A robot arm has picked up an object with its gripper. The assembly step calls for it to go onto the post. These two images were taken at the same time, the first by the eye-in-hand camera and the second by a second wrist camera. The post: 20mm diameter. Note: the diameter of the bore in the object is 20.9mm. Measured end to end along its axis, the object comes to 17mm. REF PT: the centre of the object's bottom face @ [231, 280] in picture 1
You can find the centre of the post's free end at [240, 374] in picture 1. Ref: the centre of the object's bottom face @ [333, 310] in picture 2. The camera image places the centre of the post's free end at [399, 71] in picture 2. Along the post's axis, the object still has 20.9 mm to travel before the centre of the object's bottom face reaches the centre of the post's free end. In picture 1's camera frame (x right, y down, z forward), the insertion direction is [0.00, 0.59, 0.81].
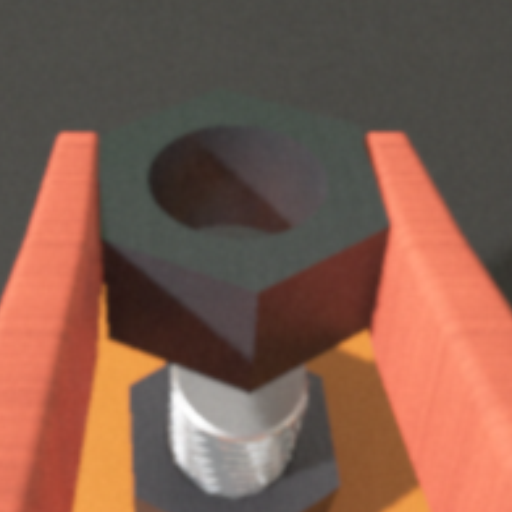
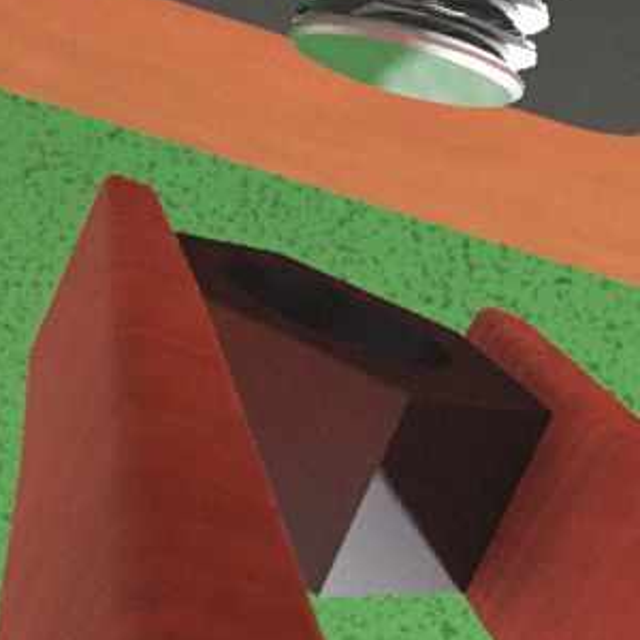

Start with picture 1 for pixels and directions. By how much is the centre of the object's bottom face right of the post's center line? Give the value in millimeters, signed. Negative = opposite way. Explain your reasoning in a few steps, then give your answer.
Leading end at [231, 280], post at [240, 374]
Gap along the axis ≈ 20.9 mm
Pushed straight on, it lands at [222, 355]
Its miss has a component of 21.2 px left
Scale that way ≈ 7.03 px/mm
Offset = 21.2 / 7.03 = 3.0 mm
=> -3.0
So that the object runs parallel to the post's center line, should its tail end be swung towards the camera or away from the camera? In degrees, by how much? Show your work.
Leading end at [231, 280]
10 mm back along its center line: [234, 222]
If it were straight, that would be at [236, 237]
The difference has a component of 15.5 px away from the camera
At about 6.85 px/mm, that's 15.5 / 6.85 = 2.3 mm
Its tail end leans asin(2.3 / 10) = 13° that way, so its leading end points towards the camera
=> 13 deg towards
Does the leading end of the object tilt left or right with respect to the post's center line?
right
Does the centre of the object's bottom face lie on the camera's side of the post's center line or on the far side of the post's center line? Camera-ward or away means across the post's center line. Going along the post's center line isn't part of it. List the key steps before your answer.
Picture 1: leading end at [231, 280], post at [240, 374]
Picture 2: leading end at [333, 310], post at [399, 71]
Let g be the gap along the axis, d the offset away from picture 1's camera, and s the offset to the right in picture 1
s ≈ -3.0 mm
In picture 1 it looks 11.5 mm out along the axis: 0.44 g + 0.9 d + 0.02 s = 11.5
In picture 2 it looks 21.2 mm out along the axis: 0.98 g + 0.18 d - 0.12 s = 21.2
Solving: g = 20.8 mm, d = 2.7 mm
=> far side
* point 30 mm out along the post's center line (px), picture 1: [258, 262]
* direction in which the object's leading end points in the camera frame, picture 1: [0.02, 0.76, 0.65]
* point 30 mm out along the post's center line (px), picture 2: [287, 408]
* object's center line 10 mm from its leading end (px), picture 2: [289, 411]
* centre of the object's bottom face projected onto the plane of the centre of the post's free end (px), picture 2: [408, 83]
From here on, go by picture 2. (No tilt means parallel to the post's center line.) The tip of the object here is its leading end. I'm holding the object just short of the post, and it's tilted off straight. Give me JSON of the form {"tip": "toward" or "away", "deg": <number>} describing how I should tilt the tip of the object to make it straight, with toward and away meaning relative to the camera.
{"tip": "away", "deg": 13}
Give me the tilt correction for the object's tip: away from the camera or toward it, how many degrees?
Away from the camera, 13°
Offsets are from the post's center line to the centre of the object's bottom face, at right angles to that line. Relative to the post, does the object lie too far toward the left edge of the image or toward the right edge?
It lies too far toward the right edge.
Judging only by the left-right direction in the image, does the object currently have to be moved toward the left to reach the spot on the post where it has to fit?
Yes
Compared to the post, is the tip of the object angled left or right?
Right.
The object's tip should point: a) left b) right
a
